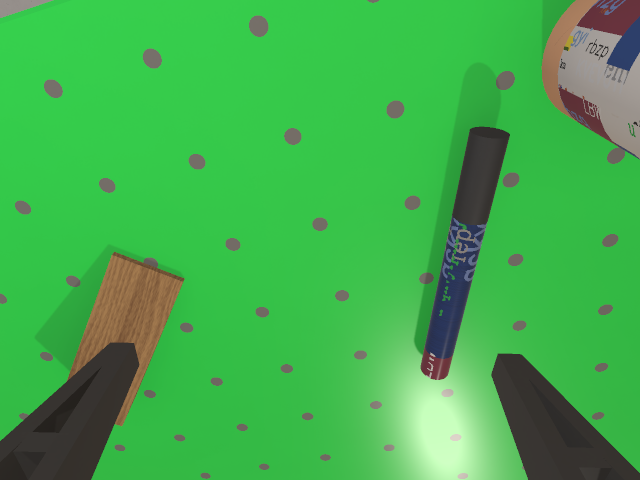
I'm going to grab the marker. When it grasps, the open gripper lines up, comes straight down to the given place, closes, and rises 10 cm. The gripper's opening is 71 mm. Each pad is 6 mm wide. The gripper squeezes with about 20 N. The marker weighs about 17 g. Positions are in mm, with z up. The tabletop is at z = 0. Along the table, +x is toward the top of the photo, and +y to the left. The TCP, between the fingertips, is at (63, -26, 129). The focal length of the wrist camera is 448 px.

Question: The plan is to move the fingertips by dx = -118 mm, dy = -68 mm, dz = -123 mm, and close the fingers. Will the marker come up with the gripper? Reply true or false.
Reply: true
